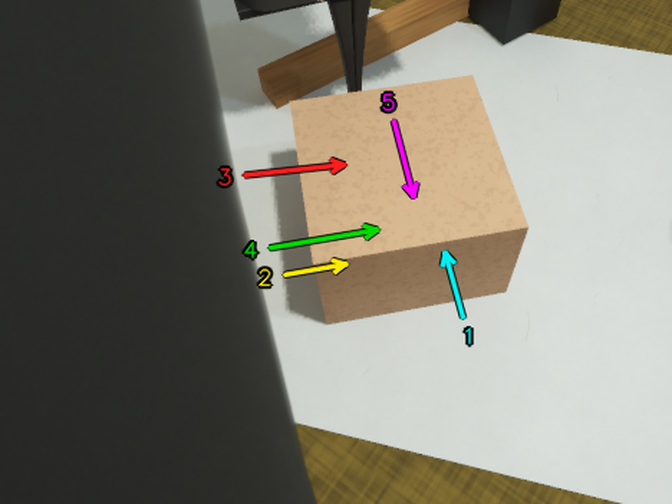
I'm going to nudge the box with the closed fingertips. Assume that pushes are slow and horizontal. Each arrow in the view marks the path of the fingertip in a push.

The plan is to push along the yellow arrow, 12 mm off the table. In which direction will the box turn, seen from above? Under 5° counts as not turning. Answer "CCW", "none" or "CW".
CCW
